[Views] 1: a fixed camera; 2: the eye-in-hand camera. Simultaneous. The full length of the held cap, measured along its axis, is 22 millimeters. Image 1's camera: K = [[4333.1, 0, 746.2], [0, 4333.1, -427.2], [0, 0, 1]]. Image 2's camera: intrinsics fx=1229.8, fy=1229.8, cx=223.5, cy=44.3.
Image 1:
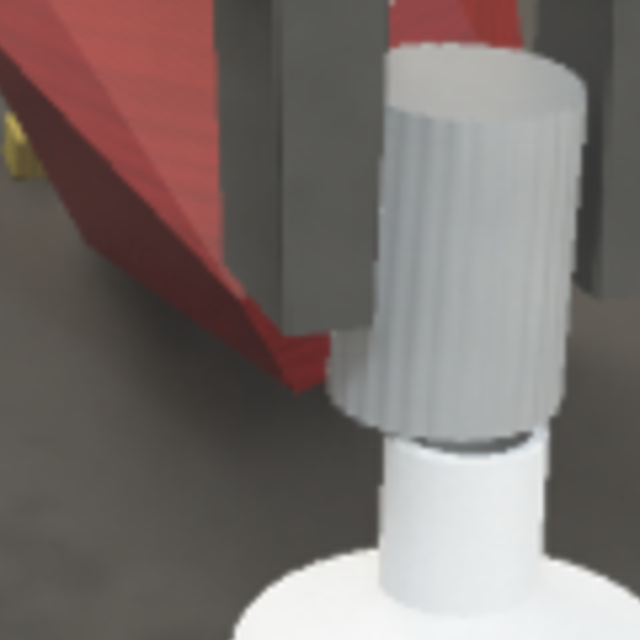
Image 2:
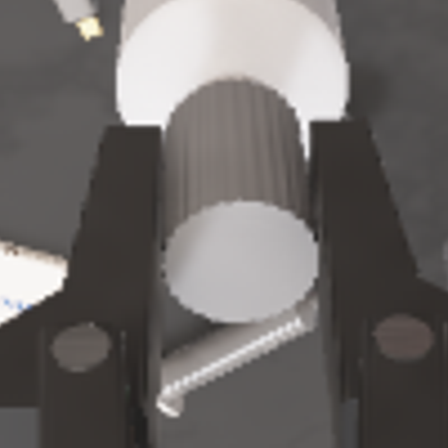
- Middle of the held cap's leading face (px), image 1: (444, 393)
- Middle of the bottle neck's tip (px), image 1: (467, 427)
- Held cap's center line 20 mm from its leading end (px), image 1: (466, 109)
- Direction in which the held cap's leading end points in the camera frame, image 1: [-0.09, 0.97, 0.21]
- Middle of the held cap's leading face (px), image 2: (232, 136)
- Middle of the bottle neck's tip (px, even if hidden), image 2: (234, 163)
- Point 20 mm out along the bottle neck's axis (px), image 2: (237, 279)
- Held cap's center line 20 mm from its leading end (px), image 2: (240, 251)
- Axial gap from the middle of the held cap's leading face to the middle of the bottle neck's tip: 0.6 mm
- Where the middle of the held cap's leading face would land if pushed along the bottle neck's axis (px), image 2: (232, 133)
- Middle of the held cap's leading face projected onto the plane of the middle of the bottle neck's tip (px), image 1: (443, 402)
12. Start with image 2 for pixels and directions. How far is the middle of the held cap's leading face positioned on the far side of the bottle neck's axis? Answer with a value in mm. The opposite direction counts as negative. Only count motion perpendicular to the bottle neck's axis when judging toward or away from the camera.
-4.2
